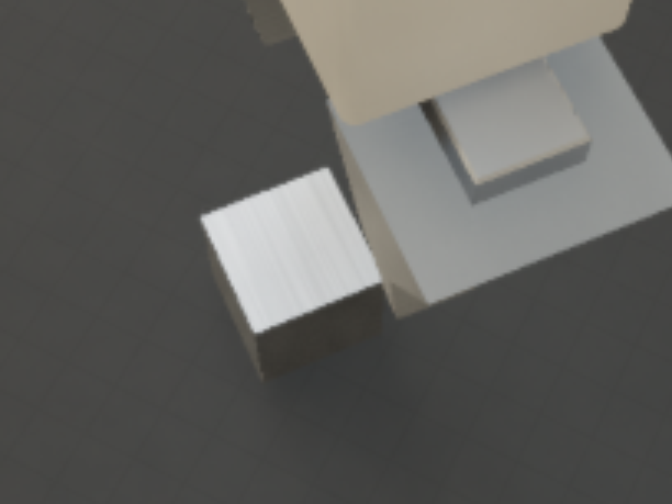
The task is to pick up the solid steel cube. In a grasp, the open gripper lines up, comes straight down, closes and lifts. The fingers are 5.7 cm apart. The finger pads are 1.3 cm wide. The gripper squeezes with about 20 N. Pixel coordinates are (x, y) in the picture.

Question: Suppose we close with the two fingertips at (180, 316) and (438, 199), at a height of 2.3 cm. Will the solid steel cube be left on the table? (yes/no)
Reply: no
